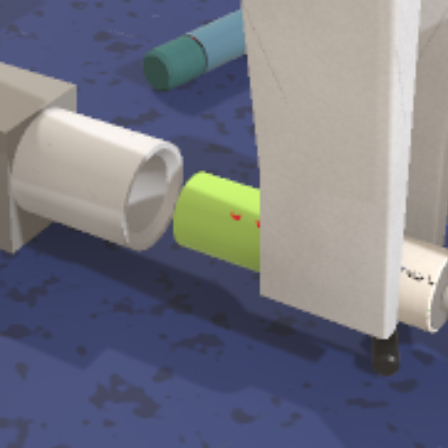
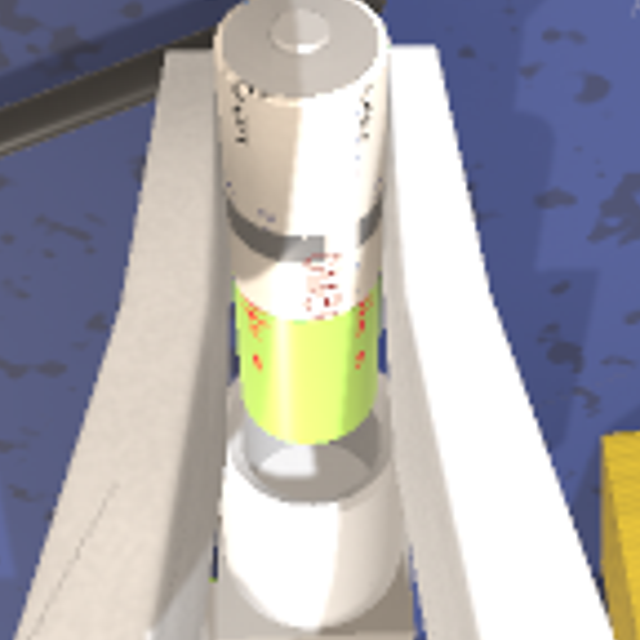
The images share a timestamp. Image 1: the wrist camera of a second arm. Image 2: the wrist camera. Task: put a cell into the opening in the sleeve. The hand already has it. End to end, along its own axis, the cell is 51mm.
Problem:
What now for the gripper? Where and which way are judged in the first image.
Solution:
It's lined up and straight, so push it straight in.
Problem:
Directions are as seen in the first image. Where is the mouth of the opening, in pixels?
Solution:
(153,196)
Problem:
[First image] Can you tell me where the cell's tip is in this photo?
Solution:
(191,208)
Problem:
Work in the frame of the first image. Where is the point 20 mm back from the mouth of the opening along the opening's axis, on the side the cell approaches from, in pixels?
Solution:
(246,227)
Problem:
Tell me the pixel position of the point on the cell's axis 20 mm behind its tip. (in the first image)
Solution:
(287,239)
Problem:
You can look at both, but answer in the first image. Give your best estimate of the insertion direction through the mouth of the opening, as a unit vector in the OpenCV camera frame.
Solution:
[-0.81, -0.23, 0.54]
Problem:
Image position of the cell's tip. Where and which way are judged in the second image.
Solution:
(309,387)
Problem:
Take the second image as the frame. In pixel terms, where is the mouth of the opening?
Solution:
(311,428)
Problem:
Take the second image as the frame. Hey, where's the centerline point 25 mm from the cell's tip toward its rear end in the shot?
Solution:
(305,236)
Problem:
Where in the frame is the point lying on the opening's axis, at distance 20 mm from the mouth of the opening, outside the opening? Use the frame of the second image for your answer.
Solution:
(309,319)
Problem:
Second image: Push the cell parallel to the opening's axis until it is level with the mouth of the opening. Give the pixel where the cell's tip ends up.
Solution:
(310,430)
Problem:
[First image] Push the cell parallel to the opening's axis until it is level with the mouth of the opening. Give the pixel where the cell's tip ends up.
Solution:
(154,195)
